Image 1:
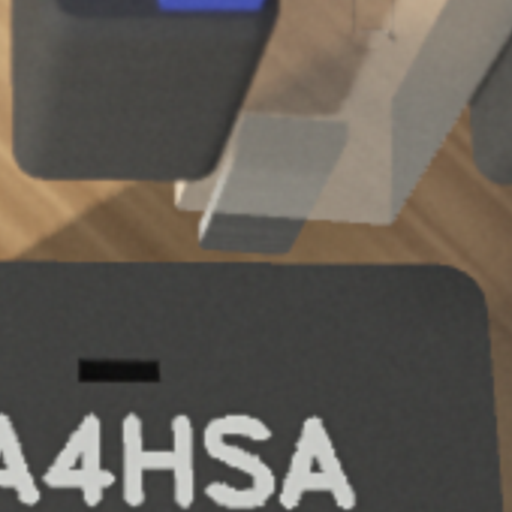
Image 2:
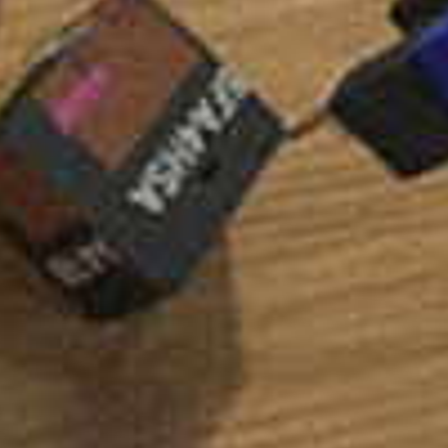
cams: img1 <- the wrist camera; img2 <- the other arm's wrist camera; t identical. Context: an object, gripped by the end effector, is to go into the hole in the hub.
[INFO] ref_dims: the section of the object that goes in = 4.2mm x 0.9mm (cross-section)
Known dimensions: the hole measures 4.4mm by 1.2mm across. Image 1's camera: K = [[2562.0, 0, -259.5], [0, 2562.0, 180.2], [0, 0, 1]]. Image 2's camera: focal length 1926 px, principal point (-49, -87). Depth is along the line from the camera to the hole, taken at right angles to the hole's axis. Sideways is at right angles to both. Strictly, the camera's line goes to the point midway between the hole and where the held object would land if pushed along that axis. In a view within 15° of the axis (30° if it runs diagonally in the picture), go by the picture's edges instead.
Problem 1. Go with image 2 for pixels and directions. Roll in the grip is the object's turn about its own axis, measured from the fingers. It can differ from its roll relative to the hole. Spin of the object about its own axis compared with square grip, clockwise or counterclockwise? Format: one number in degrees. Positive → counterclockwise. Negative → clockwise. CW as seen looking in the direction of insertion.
-4

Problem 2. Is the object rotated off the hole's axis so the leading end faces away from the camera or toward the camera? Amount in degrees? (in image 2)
Away, 1 degree

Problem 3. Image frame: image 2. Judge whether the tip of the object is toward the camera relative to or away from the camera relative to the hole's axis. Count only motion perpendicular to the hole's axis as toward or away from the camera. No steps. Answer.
Toward

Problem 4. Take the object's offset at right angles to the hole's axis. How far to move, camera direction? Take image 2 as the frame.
3.7 mm away from the camera.
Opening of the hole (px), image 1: (119, 369)
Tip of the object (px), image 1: (241, 244)
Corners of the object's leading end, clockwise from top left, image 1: (204, 233), (279, 239), (278, 255), (204, 249)
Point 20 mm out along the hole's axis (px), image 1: (153, 258)
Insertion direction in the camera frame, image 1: [0.06, 0.34, 0.94]
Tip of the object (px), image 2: (290, 131)
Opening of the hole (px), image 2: (209, 172)
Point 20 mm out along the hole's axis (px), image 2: (286, 130)
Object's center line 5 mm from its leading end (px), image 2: (311, 120)
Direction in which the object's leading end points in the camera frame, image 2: [-0.41, 0.38, 0.83]
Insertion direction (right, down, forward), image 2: [-0.42, 0.40, 0.82]
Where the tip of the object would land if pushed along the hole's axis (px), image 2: (193, 184)
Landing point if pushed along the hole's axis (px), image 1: (184, 387)
